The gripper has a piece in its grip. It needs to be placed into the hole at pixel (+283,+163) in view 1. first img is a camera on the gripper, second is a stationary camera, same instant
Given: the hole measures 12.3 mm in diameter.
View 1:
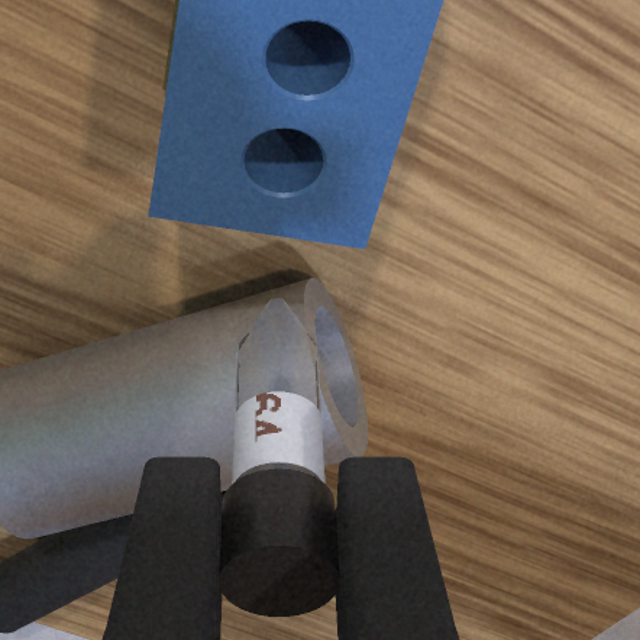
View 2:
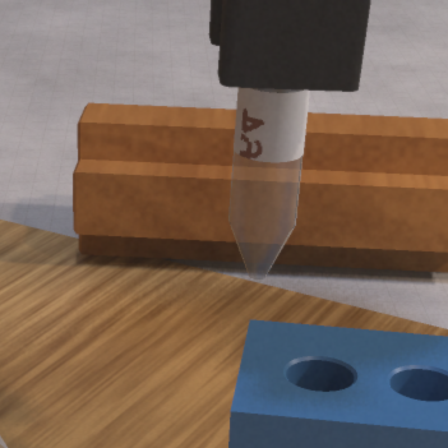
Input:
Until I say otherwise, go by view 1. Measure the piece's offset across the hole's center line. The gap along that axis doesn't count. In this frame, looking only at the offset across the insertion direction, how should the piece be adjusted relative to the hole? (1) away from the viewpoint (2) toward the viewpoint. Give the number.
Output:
2
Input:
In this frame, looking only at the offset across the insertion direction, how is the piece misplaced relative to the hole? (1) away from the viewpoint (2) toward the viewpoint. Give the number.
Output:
1
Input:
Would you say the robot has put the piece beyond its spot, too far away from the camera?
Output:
Yes
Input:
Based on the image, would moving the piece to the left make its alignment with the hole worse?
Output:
Yes
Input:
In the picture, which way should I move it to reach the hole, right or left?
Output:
right
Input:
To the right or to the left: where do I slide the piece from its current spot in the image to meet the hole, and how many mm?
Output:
To the right, 1 mm
